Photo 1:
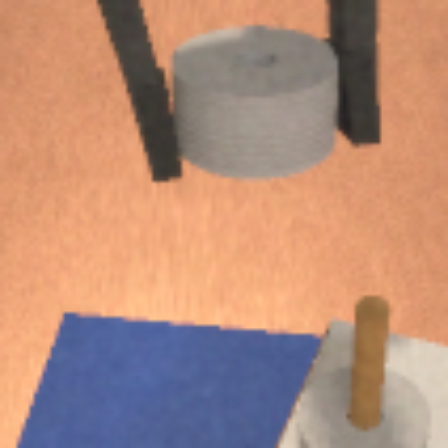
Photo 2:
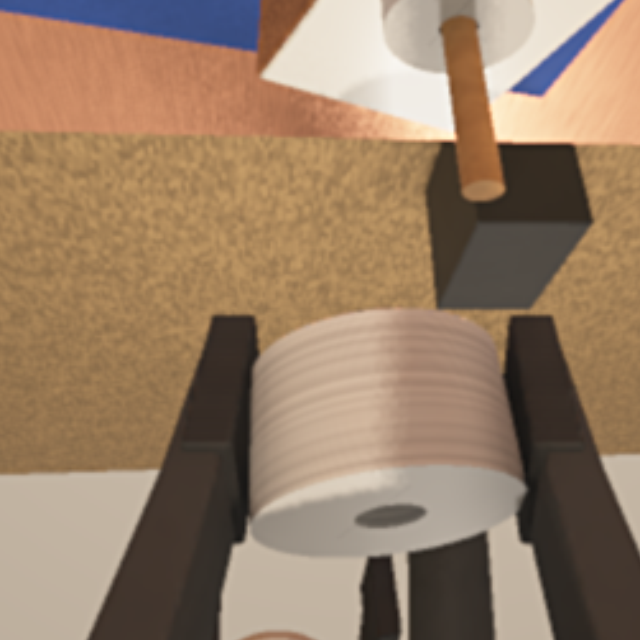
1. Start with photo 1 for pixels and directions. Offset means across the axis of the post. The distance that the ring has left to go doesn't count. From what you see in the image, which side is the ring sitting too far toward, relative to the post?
The left
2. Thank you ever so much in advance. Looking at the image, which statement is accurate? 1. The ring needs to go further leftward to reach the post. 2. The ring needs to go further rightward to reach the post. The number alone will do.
2
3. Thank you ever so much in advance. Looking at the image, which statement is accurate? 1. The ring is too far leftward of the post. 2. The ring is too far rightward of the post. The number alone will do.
1
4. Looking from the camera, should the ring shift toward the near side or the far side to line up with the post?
Near side
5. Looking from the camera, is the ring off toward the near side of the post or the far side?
Far side
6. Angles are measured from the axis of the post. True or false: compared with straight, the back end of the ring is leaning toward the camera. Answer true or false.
false
